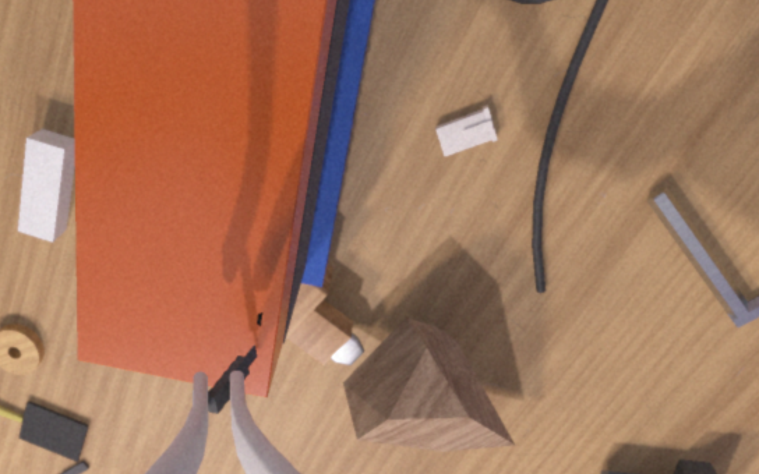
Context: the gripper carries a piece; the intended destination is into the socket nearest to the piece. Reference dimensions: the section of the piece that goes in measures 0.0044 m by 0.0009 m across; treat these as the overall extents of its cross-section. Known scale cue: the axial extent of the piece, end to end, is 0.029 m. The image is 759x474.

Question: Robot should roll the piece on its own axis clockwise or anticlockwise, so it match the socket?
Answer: clockwise
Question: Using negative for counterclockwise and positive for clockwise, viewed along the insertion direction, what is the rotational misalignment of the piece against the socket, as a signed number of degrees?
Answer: -15°
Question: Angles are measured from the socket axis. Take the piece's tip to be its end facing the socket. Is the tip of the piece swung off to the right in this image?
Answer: Yes.
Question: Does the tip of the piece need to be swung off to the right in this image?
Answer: No.
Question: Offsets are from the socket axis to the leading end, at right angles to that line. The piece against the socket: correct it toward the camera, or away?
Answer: toward the camera
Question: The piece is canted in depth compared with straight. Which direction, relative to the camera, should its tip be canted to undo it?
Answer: Away from the camera
